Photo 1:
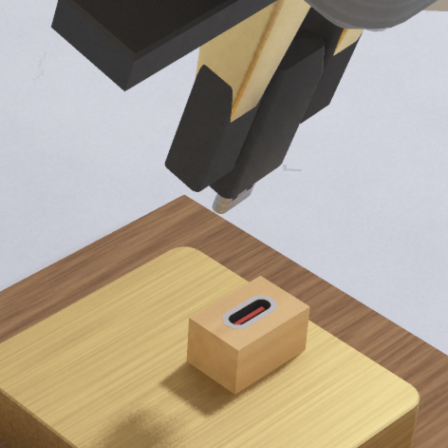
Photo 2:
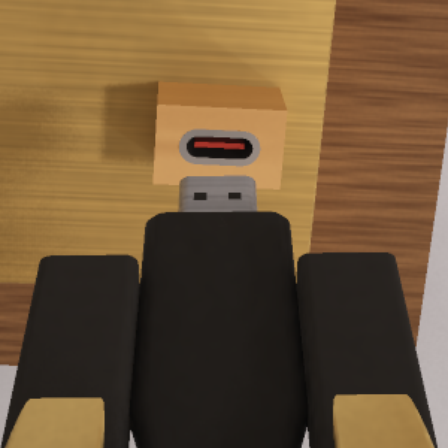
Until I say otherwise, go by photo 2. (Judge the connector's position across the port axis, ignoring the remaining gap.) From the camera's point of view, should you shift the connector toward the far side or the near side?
The far side
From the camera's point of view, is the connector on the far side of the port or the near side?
The near side
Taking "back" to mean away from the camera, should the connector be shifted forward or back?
back
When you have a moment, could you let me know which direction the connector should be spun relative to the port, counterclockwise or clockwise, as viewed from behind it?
Clockwise
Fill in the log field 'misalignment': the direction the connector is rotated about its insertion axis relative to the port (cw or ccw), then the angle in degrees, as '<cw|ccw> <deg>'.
ccw 5
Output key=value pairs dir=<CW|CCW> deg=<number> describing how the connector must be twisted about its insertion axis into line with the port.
dir=CW deg=5
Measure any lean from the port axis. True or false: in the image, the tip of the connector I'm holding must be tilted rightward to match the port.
False
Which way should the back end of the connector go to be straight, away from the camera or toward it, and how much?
Toward the camera, 18 degrees.
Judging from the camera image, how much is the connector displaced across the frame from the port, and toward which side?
1 mm toward the left
